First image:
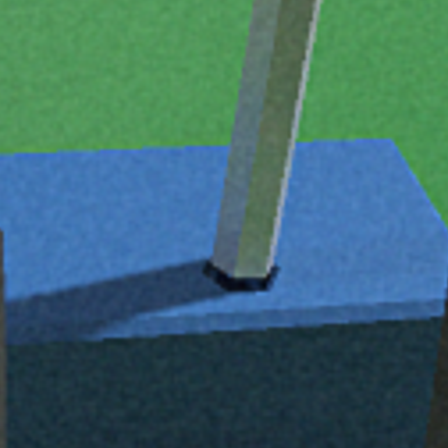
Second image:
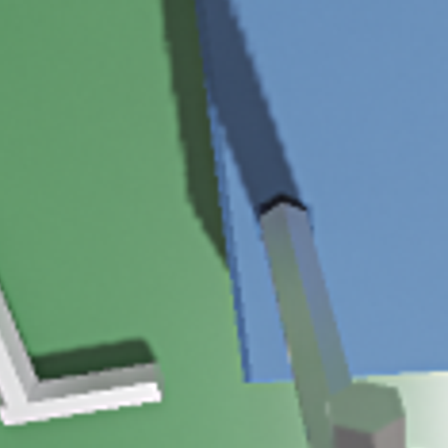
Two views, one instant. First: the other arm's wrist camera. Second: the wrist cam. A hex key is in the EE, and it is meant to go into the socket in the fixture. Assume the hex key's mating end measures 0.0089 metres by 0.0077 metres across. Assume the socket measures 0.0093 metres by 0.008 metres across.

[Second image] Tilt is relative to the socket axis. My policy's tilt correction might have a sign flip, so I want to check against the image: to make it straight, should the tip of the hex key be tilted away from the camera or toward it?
The tip should be tilted away from the camera.
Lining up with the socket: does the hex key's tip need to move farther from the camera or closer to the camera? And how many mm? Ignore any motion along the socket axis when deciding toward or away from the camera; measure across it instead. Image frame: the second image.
0.0 mm
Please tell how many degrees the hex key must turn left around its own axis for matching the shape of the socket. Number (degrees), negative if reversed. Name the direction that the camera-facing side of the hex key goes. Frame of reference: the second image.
0.4
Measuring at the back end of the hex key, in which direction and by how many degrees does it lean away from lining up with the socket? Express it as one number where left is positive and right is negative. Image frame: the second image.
-7.9°
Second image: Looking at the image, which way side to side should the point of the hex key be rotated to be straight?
Right
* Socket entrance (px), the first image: (241, 270)
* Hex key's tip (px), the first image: (241, 266)
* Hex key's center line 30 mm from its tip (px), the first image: (276, 64)
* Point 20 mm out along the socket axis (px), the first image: (258, 149)
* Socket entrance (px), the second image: (283, 221)
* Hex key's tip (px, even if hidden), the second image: (283, 223)
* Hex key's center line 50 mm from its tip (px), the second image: (330, 412)
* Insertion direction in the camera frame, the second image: [-0.06, -0.63, 0.77]
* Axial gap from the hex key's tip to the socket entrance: 0.7 mm
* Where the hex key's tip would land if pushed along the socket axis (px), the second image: (283, 221)
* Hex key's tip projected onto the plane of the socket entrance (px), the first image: (241, 270)
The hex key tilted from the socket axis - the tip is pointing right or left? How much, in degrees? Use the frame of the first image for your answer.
Left, 1.5°
